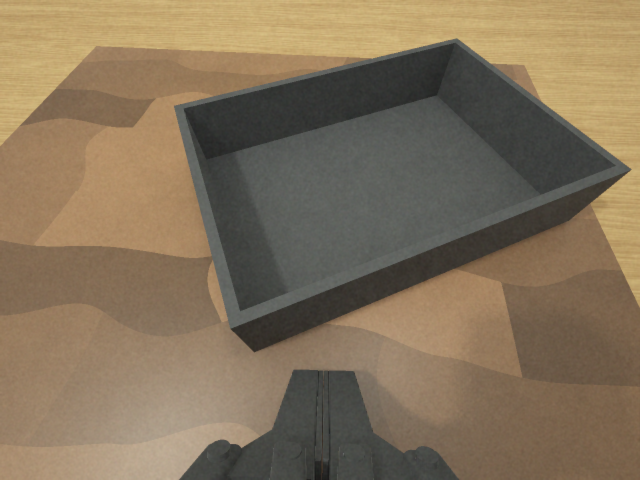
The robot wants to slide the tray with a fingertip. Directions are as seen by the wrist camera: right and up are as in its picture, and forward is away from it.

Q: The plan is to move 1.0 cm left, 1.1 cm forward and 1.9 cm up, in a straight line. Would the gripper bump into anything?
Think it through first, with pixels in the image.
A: Path of the gripper's tip: (323, 385) to (296, 322)
Height above the table: 1.0 cm to 1.0 cm
After 1.4 cm, a finger hits the tray at (279, 332).
Answer: Yes.

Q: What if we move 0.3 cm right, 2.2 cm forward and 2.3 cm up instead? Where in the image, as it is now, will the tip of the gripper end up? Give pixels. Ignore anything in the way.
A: (329, 304)

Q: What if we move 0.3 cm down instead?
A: (323, 395)

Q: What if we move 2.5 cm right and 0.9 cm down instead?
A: (396, 411)

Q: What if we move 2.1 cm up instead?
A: (323, 324)

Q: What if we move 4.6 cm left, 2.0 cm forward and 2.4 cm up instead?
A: (211, 304)
